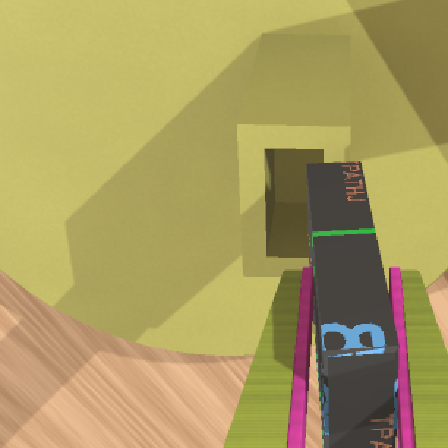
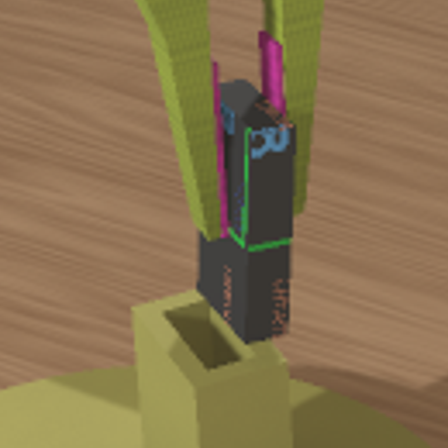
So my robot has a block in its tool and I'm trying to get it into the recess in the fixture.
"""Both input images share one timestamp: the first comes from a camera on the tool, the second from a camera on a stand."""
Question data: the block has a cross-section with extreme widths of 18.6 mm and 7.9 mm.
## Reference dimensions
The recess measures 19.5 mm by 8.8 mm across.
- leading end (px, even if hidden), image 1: [334, 214]
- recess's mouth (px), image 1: [294, 205]
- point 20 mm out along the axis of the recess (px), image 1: [284, 290]
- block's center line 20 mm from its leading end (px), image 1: [345, 302]
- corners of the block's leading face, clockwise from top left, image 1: [309, 164], [357, 162], [356, 261], [312, 264]
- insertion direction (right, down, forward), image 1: [0.00, -0.43, 0.90]
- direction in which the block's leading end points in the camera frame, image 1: [-0.09, -0.43, 0.90]
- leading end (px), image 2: [241, 314]
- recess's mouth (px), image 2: [208, 333]
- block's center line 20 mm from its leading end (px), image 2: [245, 208]
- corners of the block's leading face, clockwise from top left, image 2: [200, 293], [238, 285], [284, 336], [245, 344]
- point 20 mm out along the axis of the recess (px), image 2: [201, 230]
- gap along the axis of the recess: 2.0 mm
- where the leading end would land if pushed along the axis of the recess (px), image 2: [242, 324]
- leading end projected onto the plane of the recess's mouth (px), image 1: [334, 207]

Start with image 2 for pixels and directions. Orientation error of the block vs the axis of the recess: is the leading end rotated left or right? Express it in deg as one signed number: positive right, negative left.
-5

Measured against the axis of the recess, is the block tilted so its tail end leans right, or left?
right

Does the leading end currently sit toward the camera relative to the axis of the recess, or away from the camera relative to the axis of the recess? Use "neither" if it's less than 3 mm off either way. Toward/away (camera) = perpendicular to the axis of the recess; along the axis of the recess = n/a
neither

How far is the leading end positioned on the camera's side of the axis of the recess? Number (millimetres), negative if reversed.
-2.0

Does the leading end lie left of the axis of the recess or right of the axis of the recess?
right

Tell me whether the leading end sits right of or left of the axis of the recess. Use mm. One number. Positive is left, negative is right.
-5.7

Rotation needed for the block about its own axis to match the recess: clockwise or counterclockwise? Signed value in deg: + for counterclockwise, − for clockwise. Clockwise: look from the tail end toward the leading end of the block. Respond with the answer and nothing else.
-1

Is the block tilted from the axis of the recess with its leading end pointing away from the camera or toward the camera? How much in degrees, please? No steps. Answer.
2 degrees toward

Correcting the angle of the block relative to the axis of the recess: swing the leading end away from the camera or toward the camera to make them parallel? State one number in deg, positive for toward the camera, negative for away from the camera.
-2
